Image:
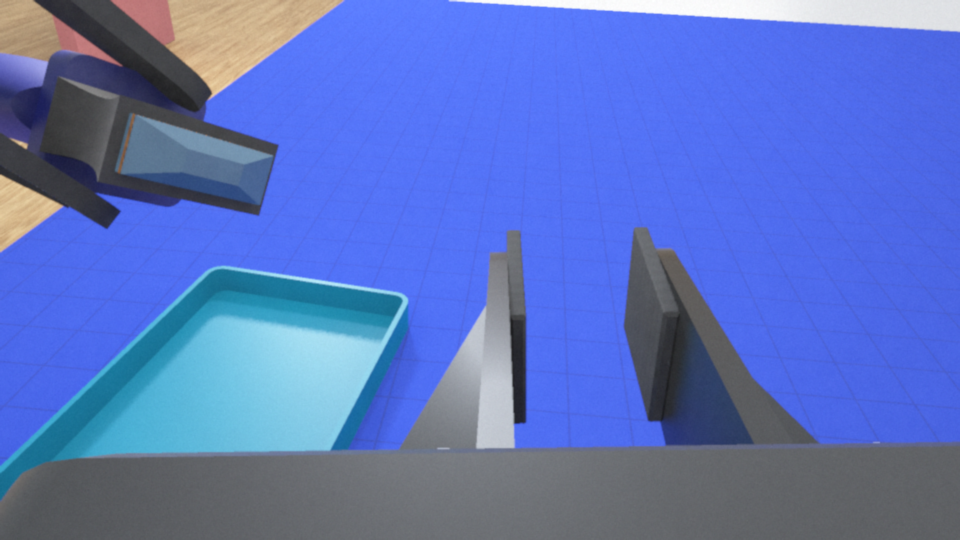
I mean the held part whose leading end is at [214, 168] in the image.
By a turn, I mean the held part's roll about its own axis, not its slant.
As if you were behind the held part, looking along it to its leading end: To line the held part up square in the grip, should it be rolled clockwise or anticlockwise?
Anticlockwise
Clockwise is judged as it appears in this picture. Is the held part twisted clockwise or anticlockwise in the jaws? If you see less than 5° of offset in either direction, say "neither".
Anticlockwise
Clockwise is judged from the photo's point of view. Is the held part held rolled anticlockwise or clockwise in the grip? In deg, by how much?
Anticlockwise, 23°
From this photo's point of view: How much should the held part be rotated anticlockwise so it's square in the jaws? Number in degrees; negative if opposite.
-23
